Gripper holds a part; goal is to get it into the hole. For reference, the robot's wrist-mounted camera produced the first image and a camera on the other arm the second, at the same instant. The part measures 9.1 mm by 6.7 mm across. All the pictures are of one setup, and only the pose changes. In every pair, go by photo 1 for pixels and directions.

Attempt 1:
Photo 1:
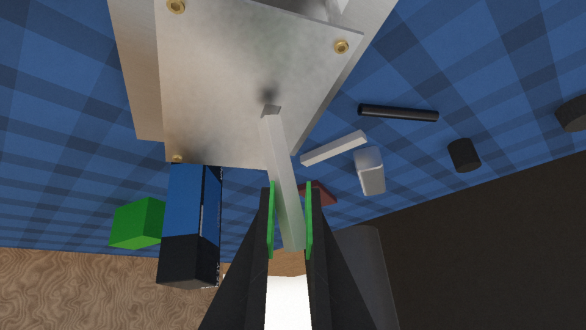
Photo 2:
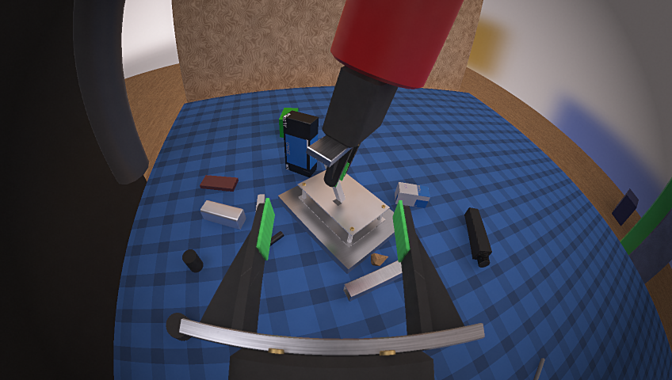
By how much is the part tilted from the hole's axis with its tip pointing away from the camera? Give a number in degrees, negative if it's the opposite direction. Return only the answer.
-16.6
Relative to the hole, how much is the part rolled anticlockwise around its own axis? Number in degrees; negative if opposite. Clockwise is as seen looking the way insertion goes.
-5.4
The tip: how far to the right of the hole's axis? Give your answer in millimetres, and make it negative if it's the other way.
-1.0
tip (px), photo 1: (268,119)
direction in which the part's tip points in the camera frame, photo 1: [-0.22, -0.96, 0.18]

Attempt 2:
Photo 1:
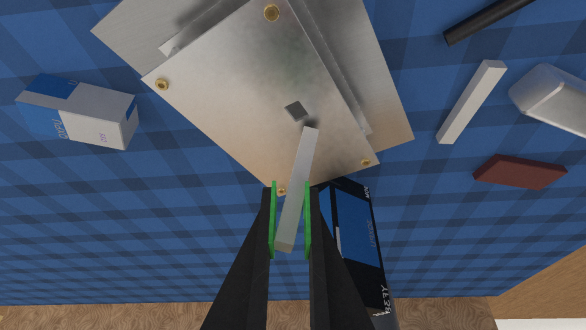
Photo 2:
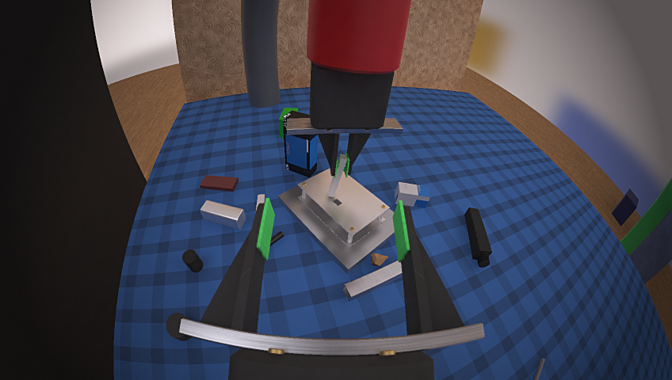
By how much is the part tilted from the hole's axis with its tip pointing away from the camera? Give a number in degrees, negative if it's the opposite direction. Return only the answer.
-2.9
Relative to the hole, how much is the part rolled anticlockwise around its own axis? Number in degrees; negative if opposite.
-39.6
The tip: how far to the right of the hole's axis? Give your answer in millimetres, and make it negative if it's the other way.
5.3
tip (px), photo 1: (309,134)
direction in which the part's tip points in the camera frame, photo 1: [0.21, -0.81, 0.55]

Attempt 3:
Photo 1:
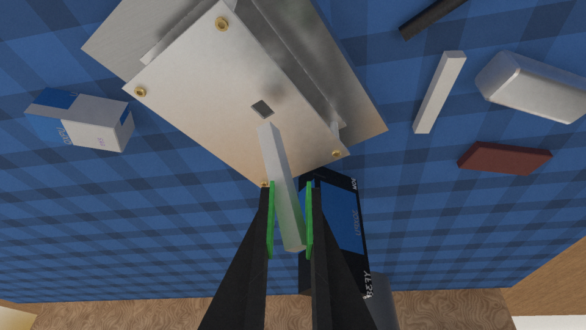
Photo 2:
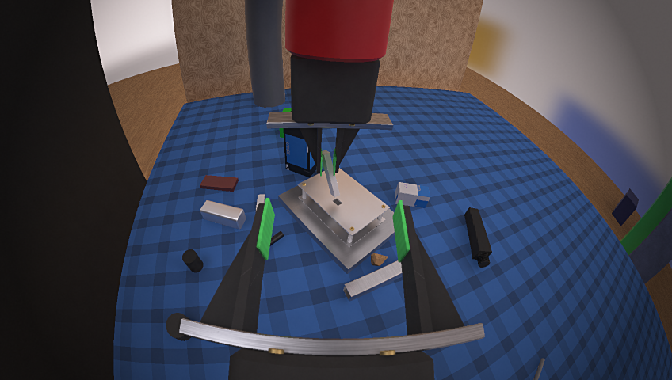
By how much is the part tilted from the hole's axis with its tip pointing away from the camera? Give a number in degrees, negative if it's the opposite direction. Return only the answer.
-8.4
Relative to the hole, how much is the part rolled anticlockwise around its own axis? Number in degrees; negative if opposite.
-8.9
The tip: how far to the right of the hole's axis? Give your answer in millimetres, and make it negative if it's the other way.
3.3
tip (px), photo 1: (268,129)
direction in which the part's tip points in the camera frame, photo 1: [-0.24, -0.87, 0.44]

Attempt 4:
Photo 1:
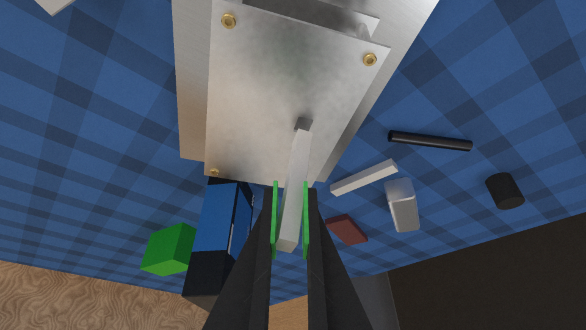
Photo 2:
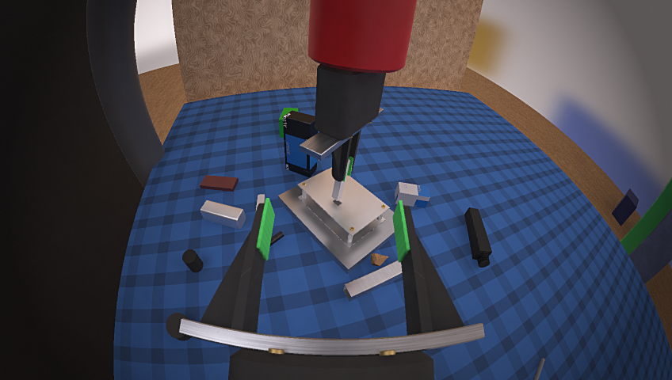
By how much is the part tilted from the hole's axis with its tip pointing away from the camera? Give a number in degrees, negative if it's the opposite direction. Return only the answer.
1.5
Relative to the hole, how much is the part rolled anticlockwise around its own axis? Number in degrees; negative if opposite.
-0.5
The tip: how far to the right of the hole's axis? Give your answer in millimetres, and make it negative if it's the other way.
-0.3
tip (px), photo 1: (302,137)
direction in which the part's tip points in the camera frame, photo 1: [0.13, -0.77, 0.63]

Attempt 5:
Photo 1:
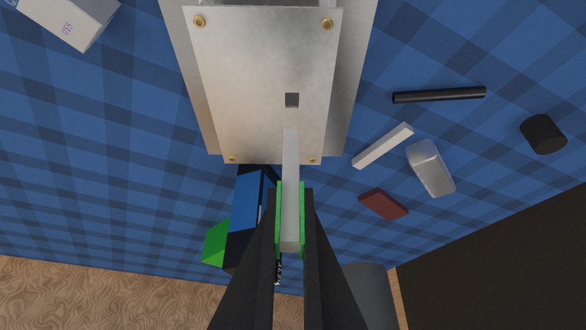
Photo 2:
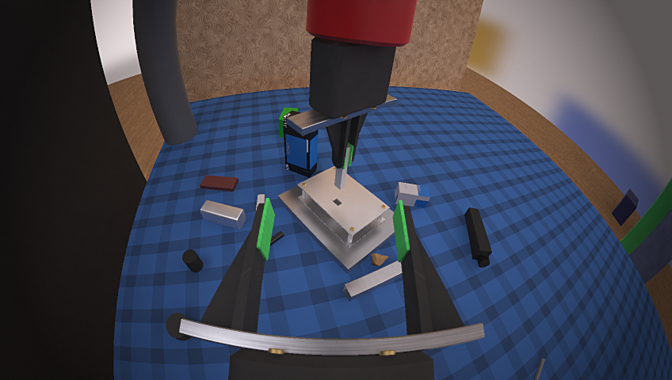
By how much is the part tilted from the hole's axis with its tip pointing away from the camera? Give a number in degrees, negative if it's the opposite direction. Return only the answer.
0.0
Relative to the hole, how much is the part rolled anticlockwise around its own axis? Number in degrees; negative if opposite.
0.0
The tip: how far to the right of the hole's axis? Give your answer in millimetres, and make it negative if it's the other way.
0.0
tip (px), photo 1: (291,136)
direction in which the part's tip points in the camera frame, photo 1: [0.01, -0.79, 0.62]
